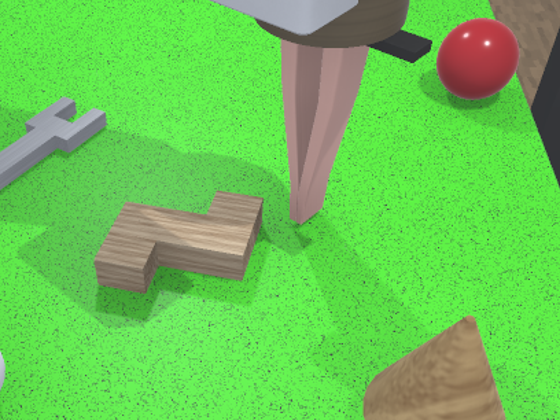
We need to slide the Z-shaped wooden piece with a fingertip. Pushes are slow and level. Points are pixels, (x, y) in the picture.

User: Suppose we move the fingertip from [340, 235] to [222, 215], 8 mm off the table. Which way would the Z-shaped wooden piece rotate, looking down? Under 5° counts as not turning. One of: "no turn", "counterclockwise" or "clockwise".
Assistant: counterclockwise
